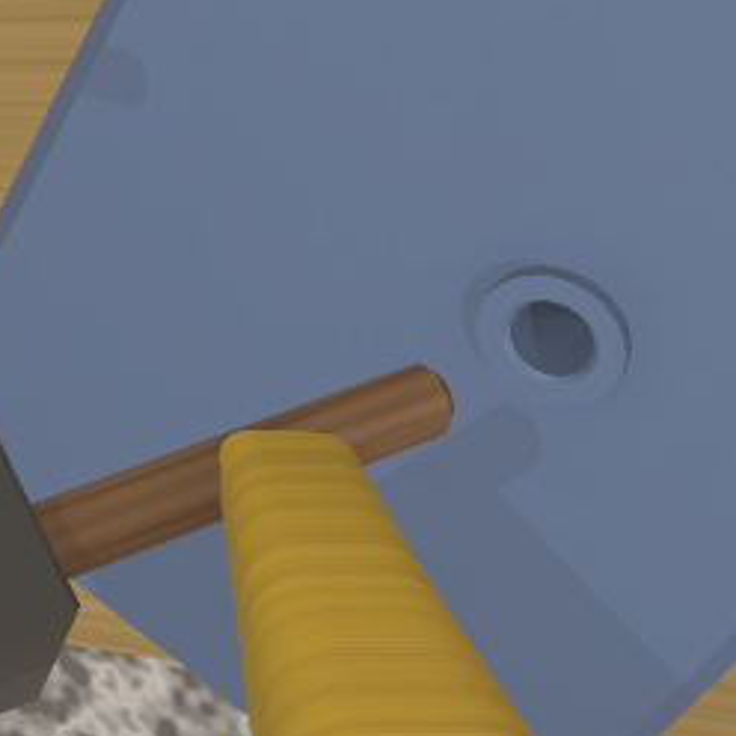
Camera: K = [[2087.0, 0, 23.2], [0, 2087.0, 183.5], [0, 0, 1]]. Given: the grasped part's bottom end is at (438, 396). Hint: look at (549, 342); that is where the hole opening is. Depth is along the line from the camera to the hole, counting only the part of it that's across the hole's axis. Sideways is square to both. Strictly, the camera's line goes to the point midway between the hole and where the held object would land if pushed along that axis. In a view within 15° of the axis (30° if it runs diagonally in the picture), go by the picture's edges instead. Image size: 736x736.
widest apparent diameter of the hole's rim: 89 px
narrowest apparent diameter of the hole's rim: 69 px
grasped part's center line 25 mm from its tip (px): (26, 550)
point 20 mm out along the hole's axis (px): (437, 517)
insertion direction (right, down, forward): [0.50, -0.44, 0.74]
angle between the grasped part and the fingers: 64 deg
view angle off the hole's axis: 36 deg
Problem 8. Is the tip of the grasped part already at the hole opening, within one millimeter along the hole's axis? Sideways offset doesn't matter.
no
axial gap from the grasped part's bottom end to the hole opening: 21.1 mm
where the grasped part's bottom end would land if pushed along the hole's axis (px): (559, 220)
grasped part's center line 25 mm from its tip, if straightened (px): (242, 679)
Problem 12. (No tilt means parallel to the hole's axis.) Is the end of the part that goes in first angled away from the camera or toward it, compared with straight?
toward
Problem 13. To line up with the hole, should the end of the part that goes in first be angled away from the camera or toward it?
away
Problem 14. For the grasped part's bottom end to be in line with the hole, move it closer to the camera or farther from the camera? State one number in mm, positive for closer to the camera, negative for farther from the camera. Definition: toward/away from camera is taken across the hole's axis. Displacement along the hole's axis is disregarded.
-8.2
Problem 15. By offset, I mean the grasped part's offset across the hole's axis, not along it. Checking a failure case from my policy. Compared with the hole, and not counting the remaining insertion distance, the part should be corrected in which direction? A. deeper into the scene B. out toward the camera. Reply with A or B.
A
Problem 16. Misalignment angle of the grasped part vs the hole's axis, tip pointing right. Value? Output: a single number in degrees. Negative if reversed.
30
